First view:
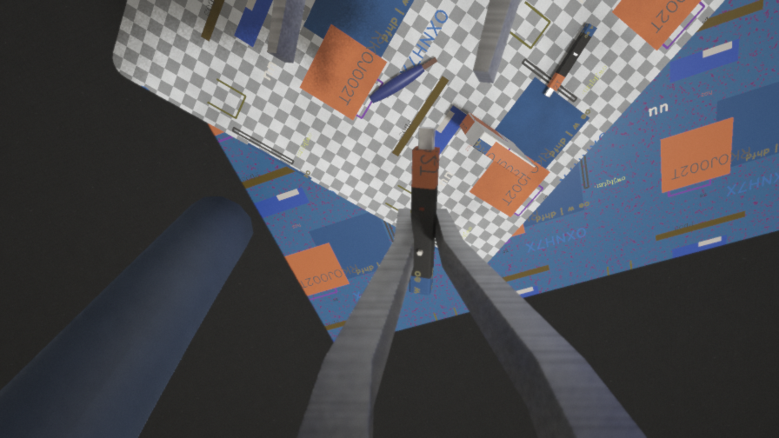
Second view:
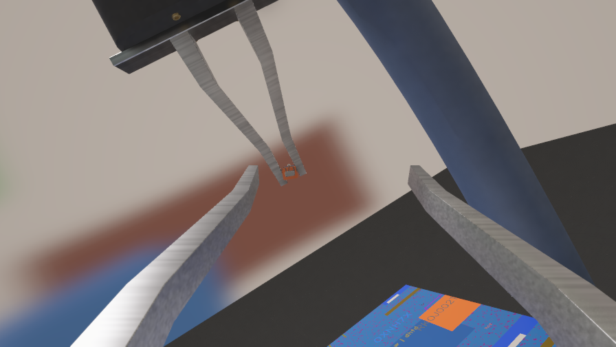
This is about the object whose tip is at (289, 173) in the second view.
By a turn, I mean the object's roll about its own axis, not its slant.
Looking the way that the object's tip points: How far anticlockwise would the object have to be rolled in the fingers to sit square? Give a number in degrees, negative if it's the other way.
-18
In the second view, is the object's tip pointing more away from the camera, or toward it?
toward
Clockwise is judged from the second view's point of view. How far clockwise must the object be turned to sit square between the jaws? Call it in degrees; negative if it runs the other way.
-18
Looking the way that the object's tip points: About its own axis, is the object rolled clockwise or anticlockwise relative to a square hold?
anticlockwise
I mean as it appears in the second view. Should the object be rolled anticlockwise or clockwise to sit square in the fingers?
anticlockwise
